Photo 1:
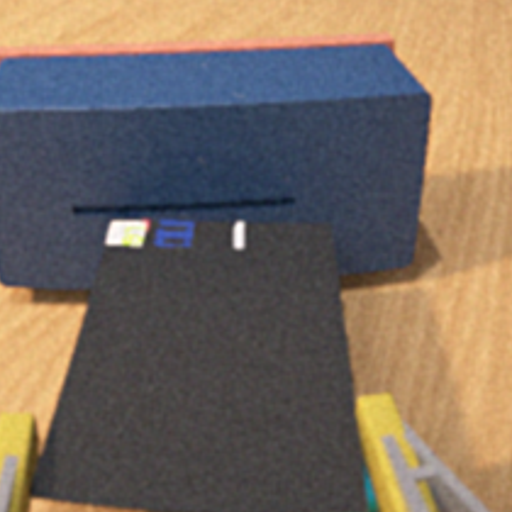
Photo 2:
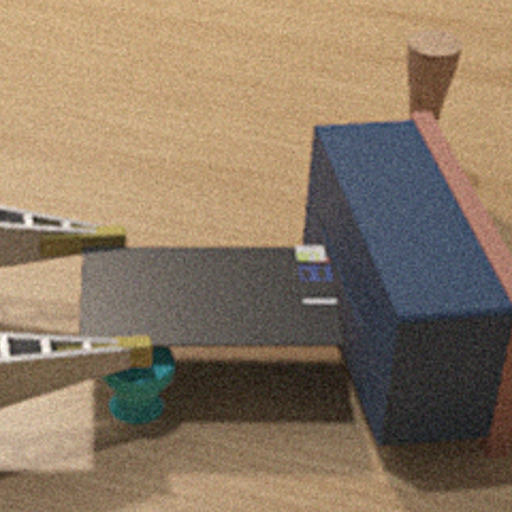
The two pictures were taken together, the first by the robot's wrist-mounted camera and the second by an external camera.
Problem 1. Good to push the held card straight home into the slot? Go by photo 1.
Not yet. Swing the held card's tail end 7° right, pivoting on its tip. Move the held card 9 mm left and 3 mm toward the camera. Then push it straight in.
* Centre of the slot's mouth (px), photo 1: (184, 208)
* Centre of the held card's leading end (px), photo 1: (221, 223)
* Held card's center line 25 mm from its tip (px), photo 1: (216, 285)
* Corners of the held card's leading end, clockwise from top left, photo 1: (119, 218), (324, 222), (324, 225), (119, 221)
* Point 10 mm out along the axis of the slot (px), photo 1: (185, 229)
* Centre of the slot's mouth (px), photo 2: (340, 270)
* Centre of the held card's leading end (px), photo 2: (335, 294)
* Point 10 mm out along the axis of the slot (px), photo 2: (311, 272)
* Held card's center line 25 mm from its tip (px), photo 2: (261, 294)
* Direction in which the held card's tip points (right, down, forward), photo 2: [1.00, 0.00, 0.01]
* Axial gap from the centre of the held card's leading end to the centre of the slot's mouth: 4 mm
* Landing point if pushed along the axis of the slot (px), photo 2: (345, 293)
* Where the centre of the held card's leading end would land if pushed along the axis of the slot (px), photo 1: (220, 215)
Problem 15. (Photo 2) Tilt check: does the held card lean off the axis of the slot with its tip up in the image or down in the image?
Down
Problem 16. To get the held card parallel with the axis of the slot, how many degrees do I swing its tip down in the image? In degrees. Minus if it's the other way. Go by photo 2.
-4
